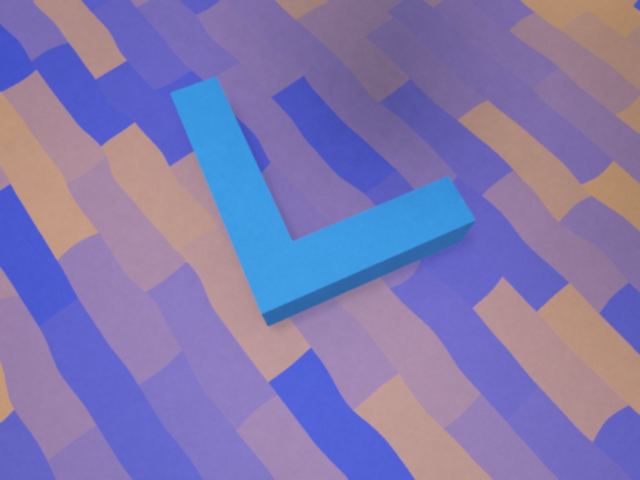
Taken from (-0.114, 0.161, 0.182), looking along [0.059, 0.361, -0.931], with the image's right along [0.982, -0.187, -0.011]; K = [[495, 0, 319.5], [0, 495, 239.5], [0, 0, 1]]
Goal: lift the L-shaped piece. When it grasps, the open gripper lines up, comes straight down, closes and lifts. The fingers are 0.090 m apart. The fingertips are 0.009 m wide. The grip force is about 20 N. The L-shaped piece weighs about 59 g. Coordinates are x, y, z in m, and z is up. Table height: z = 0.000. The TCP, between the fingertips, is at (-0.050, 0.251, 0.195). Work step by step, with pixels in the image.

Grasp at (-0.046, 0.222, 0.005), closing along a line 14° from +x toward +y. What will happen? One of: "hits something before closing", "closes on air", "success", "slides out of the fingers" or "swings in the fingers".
Open fingertips: (365, 278) and (568, 187)
Their height above the table: 0.005 m
Way in: a finger hits the L-shaped piece at (363, 256).
Answer: hits something before closing
